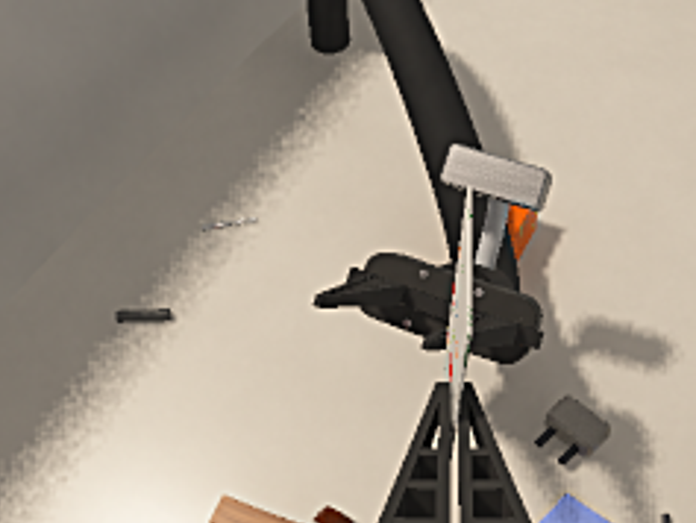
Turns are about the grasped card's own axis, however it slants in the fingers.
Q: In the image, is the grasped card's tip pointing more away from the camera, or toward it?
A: Away
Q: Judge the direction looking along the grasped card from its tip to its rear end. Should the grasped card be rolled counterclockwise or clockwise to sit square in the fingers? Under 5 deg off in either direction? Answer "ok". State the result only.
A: Clockwise
